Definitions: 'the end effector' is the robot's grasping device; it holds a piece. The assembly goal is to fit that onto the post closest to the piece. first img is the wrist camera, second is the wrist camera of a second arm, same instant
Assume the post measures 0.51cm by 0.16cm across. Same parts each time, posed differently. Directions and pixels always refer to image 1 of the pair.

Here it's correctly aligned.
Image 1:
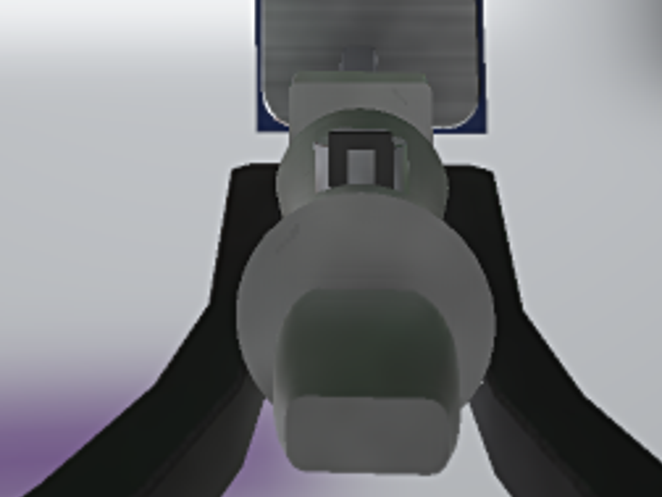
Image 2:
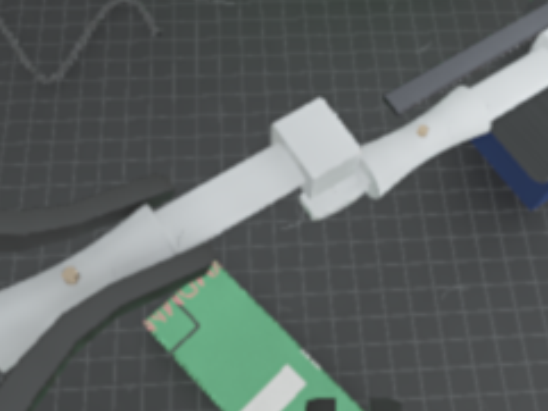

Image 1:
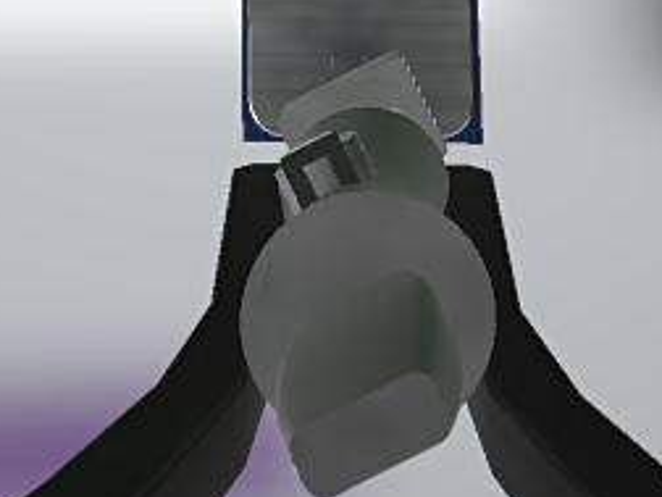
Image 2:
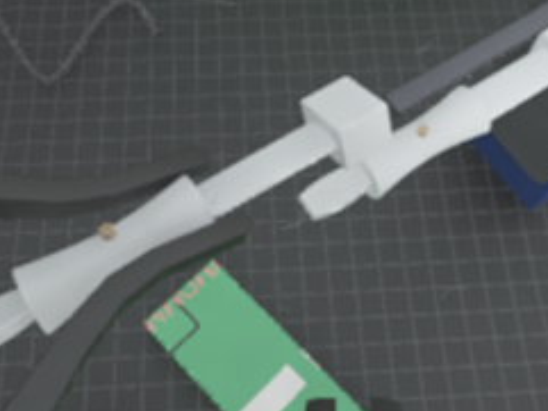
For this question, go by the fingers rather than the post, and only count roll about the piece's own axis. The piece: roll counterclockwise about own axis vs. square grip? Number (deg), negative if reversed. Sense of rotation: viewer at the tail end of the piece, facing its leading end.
26
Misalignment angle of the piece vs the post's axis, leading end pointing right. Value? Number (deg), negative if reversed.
0
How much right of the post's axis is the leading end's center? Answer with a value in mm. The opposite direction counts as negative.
1.6
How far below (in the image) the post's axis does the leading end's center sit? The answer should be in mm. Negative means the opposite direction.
-0.3
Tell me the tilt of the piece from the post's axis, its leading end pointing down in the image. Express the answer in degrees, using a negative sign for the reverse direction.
0
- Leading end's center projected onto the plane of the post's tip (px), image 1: (361, 115)
